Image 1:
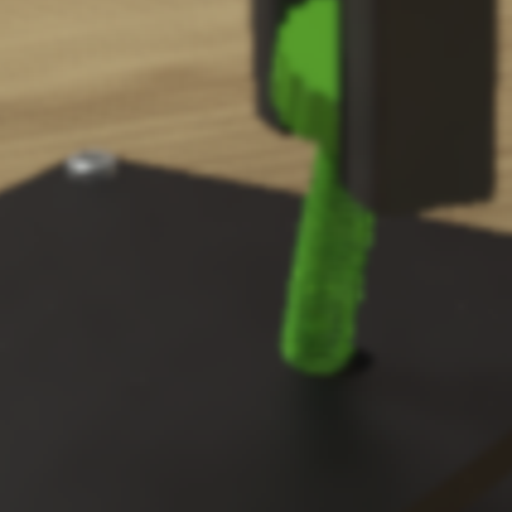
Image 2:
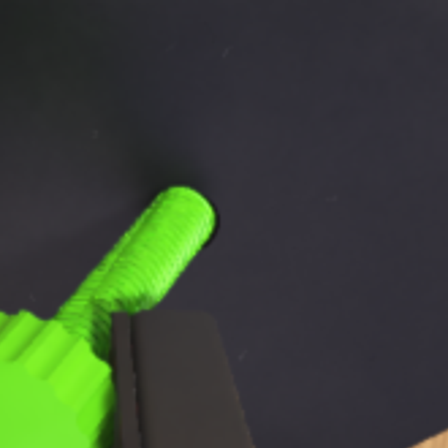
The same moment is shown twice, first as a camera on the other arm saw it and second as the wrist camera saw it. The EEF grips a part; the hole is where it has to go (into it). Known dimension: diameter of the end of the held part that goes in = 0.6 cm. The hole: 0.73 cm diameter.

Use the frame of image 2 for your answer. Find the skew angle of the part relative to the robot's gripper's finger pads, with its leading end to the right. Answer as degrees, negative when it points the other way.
26.0
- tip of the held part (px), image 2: x=184, y=214
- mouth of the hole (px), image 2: x=181, y=223
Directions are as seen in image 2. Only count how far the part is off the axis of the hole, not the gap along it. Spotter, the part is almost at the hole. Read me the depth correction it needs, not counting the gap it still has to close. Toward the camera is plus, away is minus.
-1.7 mm
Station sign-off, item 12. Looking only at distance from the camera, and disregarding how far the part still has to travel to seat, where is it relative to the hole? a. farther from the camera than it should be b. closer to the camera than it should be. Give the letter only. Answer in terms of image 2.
b
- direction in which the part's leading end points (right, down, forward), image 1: [-0.01, 0.75, 0.66]
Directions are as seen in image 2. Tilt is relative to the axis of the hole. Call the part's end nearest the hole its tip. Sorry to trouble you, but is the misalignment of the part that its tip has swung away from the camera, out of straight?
Yes
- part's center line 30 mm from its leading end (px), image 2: x=42, y=387
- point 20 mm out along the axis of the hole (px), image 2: x=203, y=348
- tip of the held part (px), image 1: x=315, y=350
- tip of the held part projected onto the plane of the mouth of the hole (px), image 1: x=315, y=363
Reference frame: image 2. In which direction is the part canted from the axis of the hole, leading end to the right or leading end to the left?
right
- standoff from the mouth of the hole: 1.3 mm
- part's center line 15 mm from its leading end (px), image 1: x=335, y=234
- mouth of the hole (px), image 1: x=334, y=361
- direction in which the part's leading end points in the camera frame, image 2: [0.48, -0.41, 0.78]
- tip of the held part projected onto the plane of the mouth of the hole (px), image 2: x=183, y=207
